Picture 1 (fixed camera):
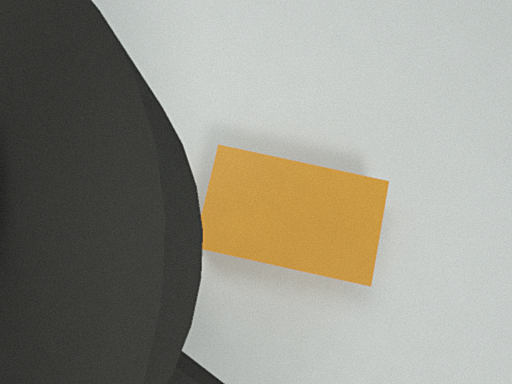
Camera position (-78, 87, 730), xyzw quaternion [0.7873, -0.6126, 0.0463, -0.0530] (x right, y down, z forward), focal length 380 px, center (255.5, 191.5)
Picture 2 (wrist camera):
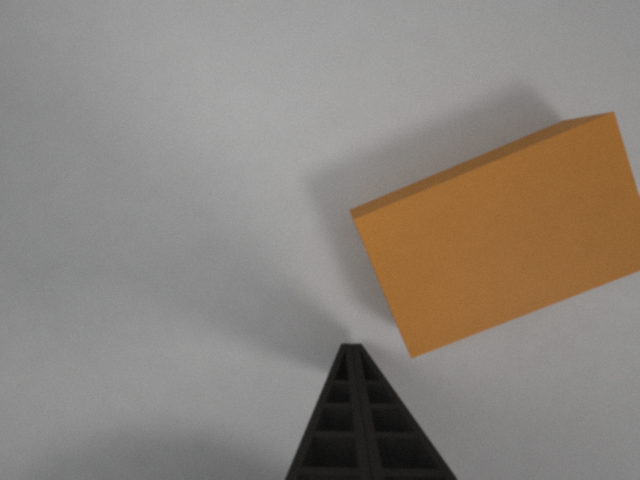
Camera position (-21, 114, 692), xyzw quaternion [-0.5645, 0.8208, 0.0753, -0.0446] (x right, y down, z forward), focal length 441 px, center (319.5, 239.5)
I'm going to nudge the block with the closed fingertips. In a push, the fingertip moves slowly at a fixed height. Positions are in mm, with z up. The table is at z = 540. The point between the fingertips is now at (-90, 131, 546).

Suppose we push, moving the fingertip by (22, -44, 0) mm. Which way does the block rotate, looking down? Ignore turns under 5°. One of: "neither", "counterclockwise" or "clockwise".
neither

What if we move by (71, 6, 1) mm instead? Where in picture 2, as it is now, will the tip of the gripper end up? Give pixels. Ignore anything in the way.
(258, 184)

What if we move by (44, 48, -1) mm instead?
(177, 300)
